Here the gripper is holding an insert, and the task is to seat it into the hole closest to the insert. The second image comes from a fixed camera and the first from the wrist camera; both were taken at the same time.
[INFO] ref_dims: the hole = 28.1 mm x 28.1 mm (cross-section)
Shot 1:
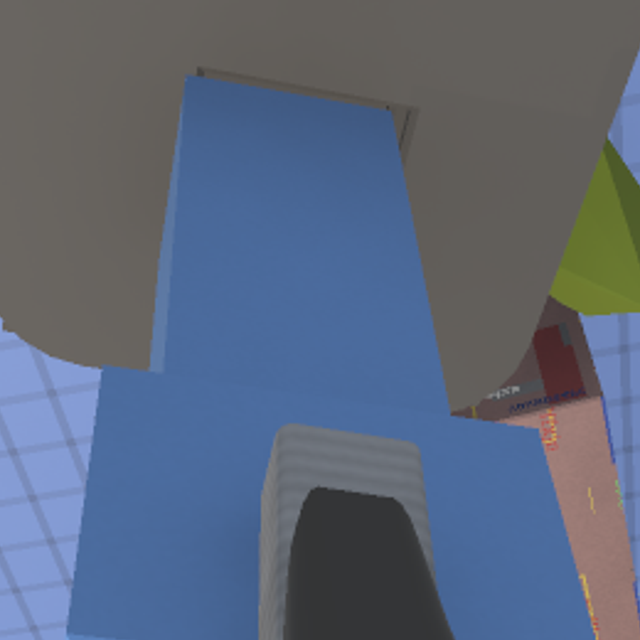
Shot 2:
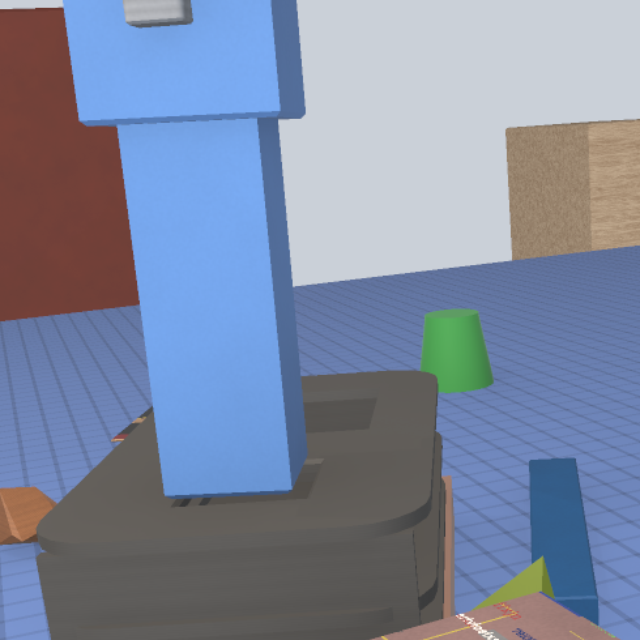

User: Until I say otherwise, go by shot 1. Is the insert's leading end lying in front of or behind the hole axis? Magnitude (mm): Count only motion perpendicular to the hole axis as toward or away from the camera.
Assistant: in front, 1.1 mm
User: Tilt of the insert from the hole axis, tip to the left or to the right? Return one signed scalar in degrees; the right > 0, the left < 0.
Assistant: -1.2
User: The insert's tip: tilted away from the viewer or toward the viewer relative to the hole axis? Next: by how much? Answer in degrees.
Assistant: away, 0.3°
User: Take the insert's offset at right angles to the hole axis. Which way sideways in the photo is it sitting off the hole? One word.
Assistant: left
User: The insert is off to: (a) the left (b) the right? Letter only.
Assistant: a
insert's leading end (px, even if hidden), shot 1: (270, 185)
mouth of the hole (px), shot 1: (288, 191)
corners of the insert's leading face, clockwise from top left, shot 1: (193, 81), (379, 114), (339, 278), (168, 251)
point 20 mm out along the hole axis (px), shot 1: (289, 263)
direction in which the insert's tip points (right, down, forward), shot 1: [-0.02, -0.68, 0.73]
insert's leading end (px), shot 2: (240, 479)
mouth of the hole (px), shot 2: (251, 481)
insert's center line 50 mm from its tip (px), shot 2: (216, 257)
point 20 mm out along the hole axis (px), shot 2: (241, 396)
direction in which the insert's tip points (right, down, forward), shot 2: [0.05, 0.96, 0.29]
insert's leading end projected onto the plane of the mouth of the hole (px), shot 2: (240, 481)
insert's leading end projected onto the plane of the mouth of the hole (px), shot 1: (270, 183)
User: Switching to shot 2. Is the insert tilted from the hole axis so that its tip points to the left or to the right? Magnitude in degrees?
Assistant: left, 1.2°
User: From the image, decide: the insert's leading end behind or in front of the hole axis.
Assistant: behind
